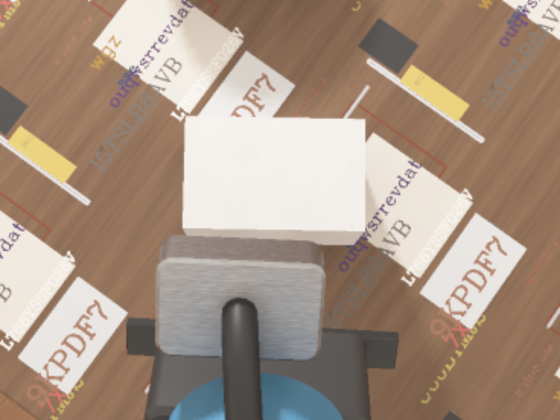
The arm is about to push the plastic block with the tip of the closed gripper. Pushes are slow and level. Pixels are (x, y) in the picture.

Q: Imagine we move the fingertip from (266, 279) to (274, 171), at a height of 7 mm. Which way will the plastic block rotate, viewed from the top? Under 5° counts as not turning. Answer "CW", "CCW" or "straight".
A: straight
